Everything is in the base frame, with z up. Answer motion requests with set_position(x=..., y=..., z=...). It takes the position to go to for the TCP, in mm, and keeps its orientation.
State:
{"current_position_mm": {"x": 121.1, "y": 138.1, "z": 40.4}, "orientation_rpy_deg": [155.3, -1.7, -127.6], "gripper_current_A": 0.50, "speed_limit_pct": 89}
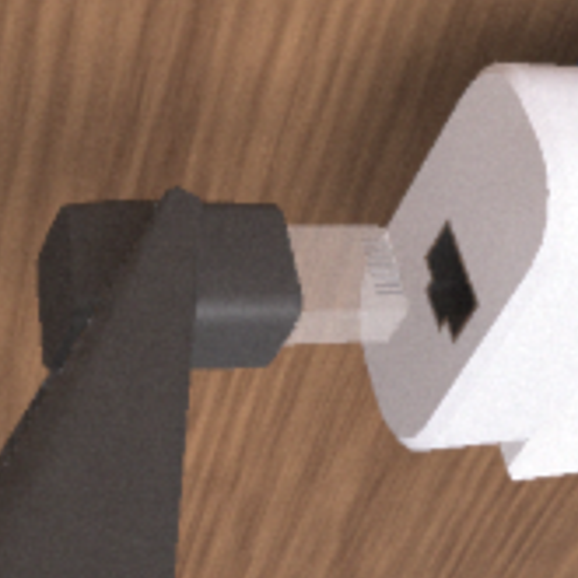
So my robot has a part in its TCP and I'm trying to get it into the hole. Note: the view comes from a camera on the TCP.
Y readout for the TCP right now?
138.1 mm

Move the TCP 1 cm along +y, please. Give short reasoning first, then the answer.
Now at {"x": 121.1, "y": 138.1, "z": 40.4}
Move by {"x": 0.0, "y": 10.0, "z": 0.0}
x: 121.1 + 0.0 = 121.1
y: 138.1 + 10.0 = 148.1
z: 40.4 + 0.0 = 40.4
Final answer: set_position(x=121.1, y=148.1, z=40.4)
